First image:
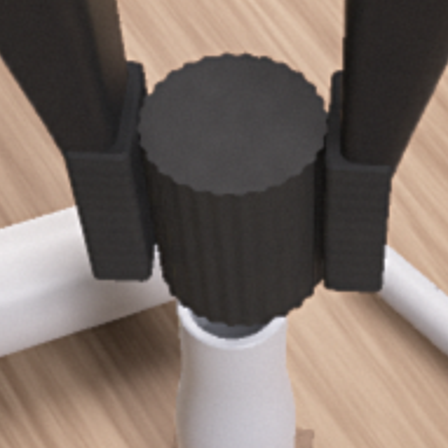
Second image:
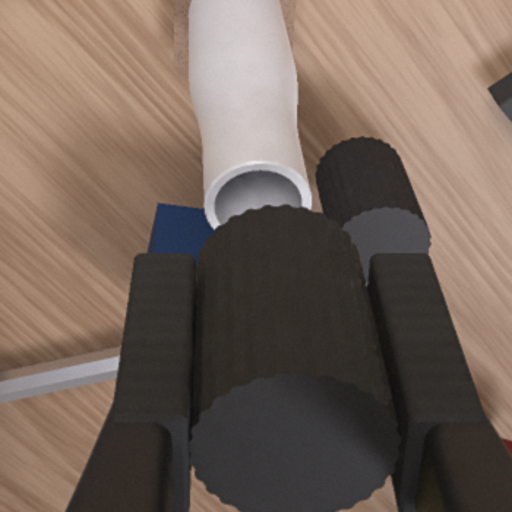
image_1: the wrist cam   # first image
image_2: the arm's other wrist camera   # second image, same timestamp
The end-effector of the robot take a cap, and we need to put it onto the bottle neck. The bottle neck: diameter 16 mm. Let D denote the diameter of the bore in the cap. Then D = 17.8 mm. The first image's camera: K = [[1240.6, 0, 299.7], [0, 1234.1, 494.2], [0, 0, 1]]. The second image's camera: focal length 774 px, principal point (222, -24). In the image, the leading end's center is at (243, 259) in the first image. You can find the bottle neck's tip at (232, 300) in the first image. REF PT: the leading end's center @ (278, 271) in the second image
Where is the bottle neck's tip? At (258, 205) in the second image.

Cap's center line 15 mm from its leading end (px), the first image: (237, 183)
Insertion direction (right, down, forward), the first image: [-0.03, 0.43, 0.90]
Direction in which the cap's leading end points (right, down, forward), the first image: [0.01, 0.46, 0.89]
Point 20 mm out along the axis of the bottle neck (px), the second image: (271, 315)
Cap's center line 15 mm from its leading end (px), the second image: (286, 365)
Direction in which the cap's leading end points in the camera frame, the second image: [0.00, -0.38, 0.92]
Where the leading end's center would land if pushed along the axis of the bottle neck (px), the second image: (269, 211)
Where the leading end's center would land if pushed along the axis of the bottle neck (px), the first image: (243, 307)
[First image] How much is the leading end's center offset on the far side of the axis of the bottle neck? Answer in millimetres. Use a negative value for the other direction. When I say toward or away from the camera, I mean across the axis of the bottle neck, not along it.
-1.3
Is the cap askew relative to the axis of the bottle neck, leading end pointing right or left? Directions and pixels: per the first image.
Right
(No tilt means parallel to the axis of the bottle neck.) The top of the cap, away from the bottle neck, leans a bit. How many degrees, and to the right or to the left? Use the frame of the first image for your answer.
2.2° to the left
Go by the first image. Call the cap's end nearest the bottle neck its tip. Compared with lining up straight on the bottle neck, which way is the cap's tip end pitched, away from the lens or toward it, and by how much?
Toward the lens, 2.4°
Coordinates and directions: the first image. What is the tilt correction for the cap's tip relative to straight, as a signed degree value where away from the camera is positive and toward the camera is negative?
+2.4°
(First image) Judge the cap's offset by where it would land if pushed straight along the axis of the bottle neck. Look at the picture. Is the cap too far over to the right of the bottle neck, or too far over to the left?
right
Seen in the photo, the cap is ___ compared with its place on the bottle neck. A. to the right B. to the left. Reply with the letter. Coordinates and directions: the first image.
A
